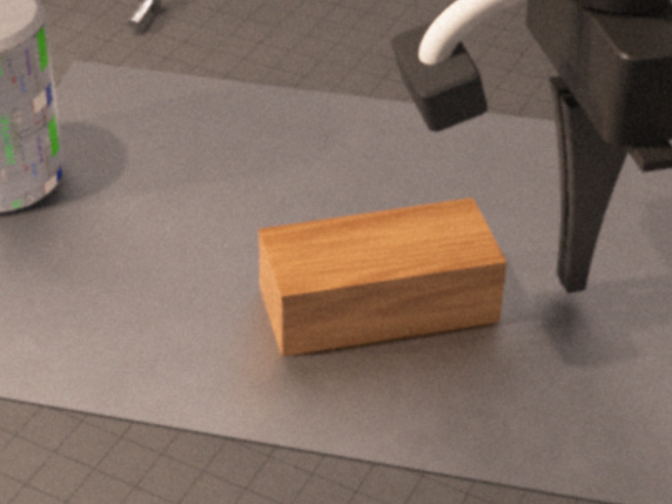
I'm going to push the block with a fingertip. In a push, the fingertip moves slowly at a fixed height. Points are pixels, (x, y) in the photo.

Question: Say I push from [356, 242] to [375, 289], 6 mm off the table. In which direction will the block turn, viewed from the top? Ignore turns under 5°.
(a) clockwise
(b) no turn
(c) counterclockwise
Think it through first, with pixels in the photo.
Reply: In the photo, it goes mostly down.
The center of mass is at [379, 275]. Projected to the push's height, it's at [378, 295].
The push's line passes through the center of mass.
Pushing down, through the center of mass, slides it with almost no turn.
Answer: b
